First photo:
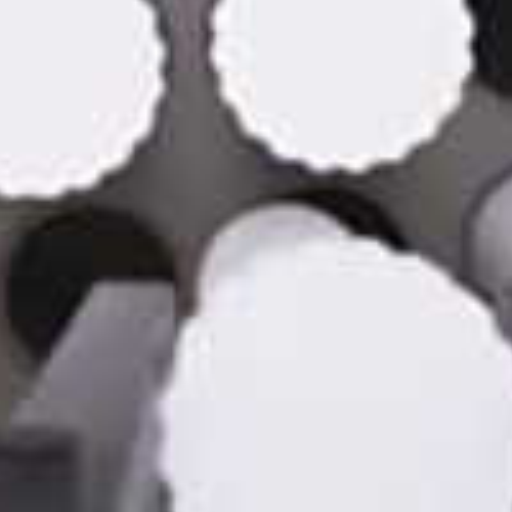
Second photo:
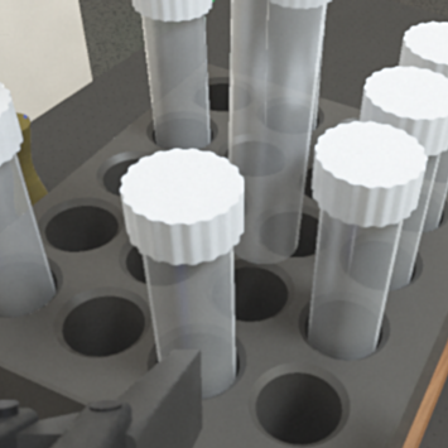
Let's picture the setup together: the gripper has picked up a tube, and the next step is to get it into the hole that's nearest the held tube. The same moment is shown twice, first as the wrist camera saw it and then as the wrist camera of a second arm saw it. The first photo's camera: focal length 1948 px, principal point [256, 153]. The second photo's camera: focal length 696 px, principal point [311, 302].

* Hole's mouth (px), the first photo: [326, 273]
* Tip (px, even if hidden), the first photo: [283, 287]
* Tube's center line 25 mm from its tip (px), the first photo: [292, 308]
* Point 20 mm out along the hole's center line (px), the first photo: [337, 293]
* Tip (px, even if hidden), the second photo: [262, 241]
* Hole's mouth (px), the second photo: [250, 288]
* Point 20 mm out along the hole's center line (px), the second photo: [250, 241]
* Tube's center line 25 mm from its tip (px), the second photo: [267, 174]
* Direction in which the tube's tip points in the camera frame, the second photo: [-0.10, 0.67, 0.74]
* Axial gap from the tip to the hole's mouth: 15.0 mm
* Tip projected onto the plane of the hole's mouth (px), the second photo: [261, 276]
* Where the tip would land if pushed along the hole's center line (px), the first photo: [278, 273]
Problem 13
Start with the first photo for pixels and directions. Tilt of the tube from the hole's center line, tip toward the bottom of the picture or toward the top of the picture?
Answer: Down
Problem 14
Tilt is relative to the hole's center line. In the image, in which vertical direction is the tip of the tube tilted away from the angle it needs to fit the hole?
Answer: Down
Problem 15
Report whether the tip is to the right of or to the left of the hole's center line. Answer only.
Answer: Left
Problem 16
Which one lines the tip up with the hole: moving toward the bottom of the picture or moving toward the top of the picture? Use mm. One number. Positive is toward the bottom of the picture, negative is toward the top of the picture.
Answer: +0.1
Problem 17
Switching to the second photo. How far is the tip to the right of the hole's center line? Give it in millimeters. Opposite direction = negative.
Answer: +3.5
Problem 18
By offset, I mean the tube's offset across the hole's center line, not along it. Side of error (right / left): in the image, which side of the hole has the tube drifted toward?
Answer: Right
